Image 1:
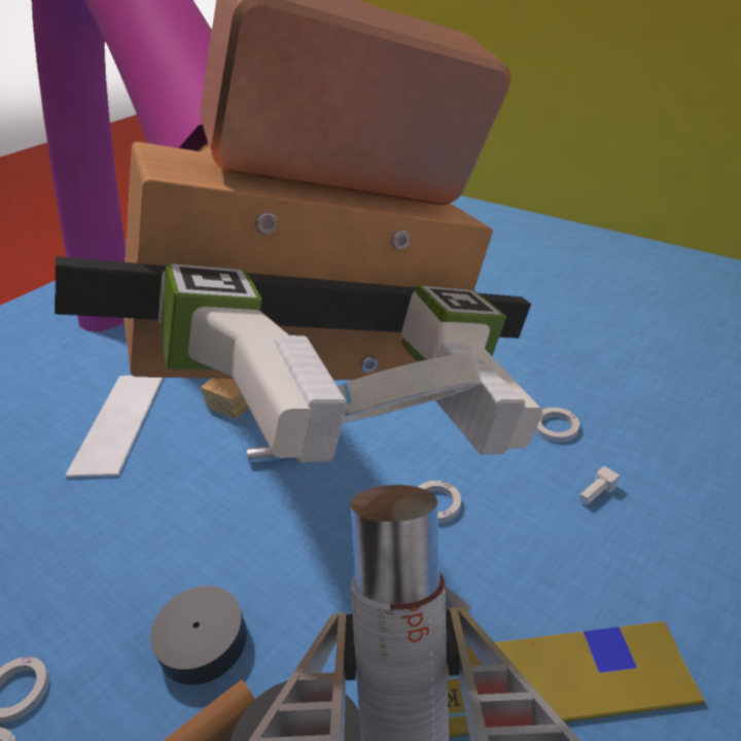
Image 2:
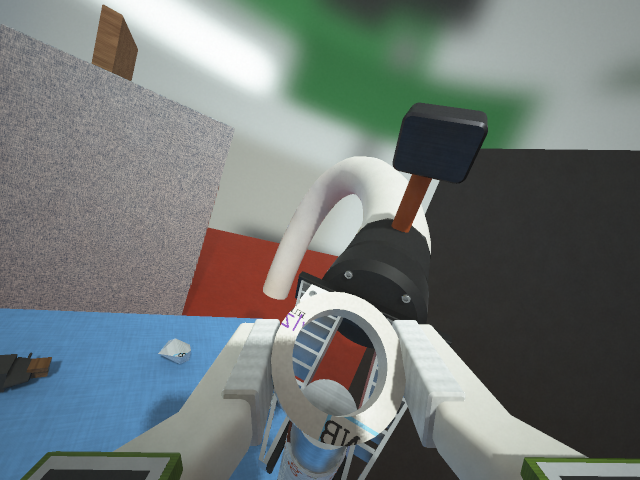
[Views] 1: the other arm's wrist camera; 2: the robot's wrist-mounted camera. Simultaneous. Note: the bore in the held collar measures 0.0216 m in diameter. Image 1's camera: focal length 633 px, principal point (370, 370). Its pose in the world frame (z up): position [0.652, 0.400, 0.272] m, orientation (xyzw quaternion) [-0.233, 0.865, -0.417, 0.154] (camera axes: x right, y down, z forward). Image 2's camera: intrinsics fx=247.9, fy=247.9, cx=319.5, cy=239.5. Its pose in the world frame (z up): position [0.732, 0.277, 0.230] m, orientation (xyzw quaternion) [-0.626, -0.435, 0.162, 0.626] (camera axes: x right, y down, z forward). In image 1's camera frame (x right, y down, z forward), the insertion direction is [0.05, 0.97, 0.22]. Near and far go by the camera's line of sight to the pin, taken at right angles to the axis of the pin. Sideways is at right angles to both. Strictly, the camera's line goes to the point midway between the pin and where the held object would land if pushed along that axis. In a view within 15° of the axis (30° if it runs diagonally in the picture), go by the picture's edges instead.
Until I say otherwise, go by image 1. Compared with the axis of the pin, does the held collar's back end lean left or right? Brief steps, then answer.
Leading end at (402, 405)
10 mm back along its center line: (389, 354)
If it were straight, that would be at (400, 352)
The difference has a component of 11.6 px left
At about 5.35 px/mm, that's 11.6 / 5.35 = 2.2 mm
Its back end leans asin(2.2 / 10) = 13° that way, so its leading end points right
Answer: Left
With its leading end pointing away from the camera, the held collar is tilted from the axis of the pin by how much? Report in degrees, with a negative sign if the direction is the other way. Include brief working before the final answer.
If it were straight, the held collar would be seen about 74° from end-on
It's seen about 93° from end-on
Its back end leans 93 - 74 = 19° farther from the camera, so its leading end points closer to the camera
Answer: -19
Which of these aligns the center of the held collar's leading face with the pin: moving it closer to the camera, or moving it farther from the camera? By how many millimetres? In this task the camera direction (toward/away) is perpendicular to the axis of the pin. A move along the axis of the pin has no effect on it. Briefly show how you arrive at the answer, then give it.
Image 1: leading end at (402, 405), pin at (394, 502)
Image 2: leading end at (335, 360), pin at (327, 410)
Let g be the gap along the axis, d the offset away from image 1's camera, and s the offset to the right in image 1
s ≈ 2.5 mm
In image 1 it looks 17.8 mm out along the axis: 0.91 g + 0.42 d = 17.8
In image 2 it looks 9.8 mm out along the axis: 0.42 g - 0.91 d + 0.04 s = 9.8
Solving: g = 20.2 mm, d = -1.3 mm
Answer: Farther, 1.3 mm
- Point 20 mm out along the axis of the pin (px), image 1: (389, 404)
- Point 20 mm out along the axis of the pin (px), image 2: (342, 371)
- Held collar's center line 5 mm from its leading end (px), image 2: (340, 357)
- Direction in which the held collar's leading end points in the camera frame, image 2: [-0.19, 0.55, 0.82]
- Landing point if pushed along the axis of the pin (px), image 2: (321, 401)
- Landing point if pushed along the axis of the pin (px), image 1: (406, 504)
